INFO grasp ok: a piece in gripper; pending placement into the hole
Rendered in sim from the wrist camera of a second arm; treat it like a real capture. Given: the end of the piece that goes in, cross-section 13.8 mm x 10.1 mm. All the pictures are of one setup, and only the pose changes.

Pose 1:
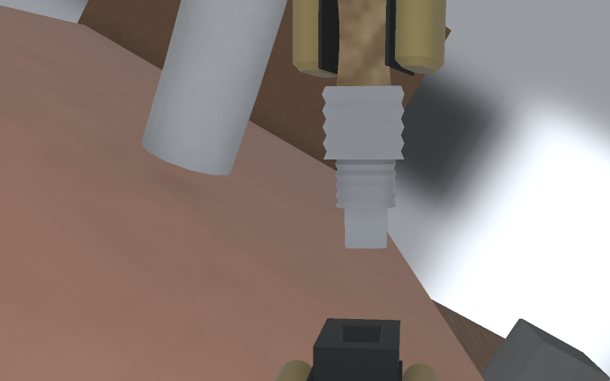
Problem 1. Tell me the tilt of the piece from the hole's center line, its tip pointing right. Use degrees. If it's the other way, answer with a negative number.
1

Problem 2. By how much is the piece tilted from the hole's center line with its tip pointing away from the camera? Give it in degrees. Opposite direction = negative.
1

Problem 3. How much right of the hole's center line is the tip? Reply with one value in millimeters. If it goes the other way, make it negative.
1.6

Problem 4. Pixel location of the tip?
[367, 243]

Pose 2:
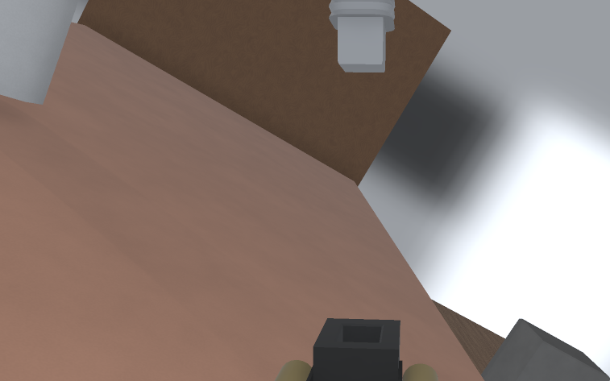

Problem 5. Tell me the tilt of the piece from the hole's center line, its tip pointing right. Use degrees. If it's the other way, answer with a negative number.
0

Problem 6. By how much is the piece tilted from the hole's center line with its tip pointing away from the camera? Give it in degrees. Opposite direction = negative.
0

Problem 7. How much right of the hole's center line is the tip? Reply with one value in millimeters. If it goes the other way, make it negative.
0.0

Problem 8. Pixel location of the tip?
[362, 68]
